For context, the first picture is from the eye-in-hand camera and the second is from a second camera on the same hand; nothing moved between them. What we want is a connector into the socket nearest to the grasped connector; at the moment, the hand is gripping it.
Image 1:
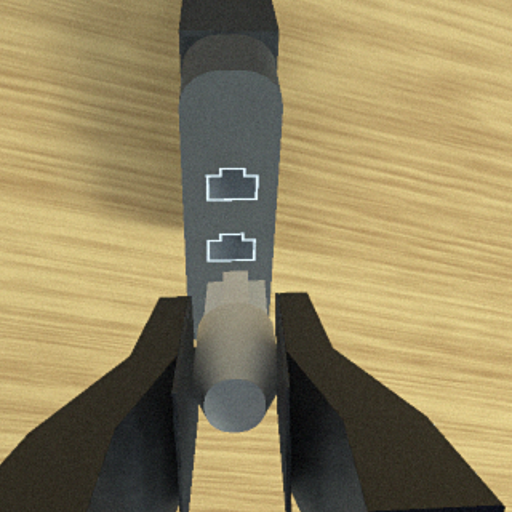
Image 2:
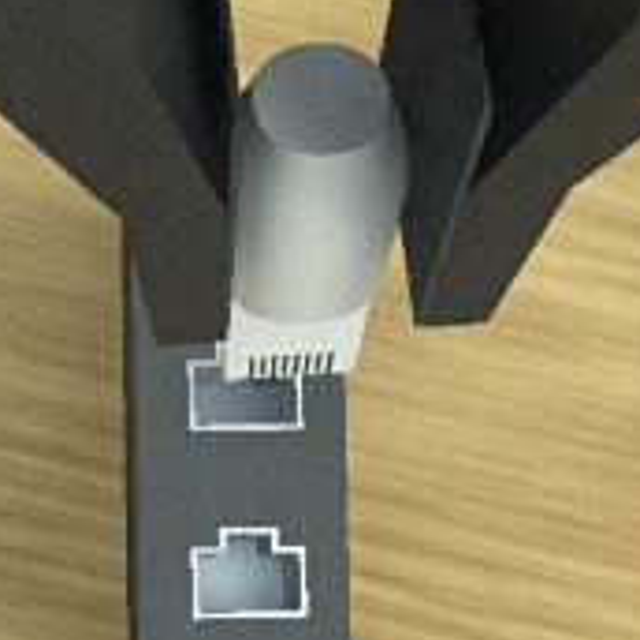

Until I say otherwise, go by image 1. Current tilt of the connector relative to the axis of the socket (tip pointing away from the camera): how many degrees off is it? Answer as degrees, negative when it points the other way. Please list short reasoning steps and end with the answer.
If it were straight, the connector would be seen about 48° from end-on
It's seen about 29° from end-on
Its tail end leans 48 - 29 = 19° nearer to the camera, so its tip points further from the camera
Final answer: 19

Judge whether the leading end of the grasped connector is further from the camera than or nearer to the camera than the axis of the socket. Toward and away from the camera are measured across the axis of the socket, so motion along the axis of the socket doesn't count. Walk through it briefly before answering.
Tip at (236, 295), socket at (232, 187)
Gap along the axis ≈ 34.8 mm
Pushed straight in, it lands at (231, 189)
Its miss has a component of 2.1 px further from the camera
Scale that way ≈ 3.1 px/mm
Offset = 2.1 / 3.1 = 0.7 mm
Final answer: Further

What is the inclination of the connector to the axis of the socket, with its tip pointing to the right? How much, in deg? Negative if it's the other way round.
2

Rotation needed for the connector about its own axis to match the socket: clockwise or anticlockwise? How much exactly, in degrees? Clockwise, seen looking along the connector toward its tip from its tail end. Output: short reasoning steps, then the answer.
Across its tip, its midline runs from (208, 296) to (264, 294)
Matched to the socket, that would run from (208, 295) to (264, 295)
So it's rolled about 2° anticlockwise
Final answer: Clockwise, 2°
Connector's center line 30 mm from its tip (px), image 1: (235, 390)
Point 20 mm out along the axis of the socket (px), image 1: (234, 242)
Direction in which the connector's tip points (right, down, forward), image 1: [-0.03, -0.25, 0.97]
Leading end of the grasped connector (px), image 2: (285, 344)
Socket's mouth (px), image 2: (245, 395)
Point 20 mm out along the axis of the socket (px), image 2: (266, 365)
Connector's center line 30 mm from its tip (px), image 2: (316, 132)
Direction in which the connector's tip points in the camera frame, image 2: [0.04, 0.36, 0.93]
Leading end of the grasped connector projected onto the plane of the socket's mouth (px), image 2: (245, 401)
